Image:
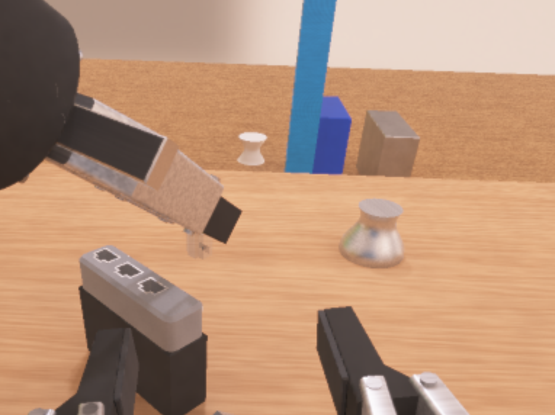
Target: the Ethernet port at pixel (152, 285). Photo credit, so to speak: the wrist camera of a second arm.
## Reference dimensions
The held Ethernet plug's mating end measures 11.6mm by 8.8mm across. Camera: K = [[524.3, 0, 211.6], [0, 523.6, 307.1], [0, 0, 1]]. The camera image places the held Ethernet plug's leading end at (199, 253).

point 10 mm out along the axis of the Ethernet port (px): (151, 268)
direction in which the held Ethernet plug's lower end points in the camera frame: [-0.03, 0.81, 0.59]
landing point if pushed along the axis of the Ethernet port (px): (199, 266)
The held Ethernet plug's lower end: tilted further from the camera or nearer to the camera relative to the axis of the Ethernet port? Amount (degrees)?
0 degrees
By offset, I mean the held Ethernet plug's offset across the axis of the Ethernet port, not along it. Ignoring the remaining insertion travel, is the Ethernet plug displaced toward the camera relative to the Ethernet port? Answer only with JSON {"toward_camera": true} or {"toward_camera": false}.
{"toward_camera": false}
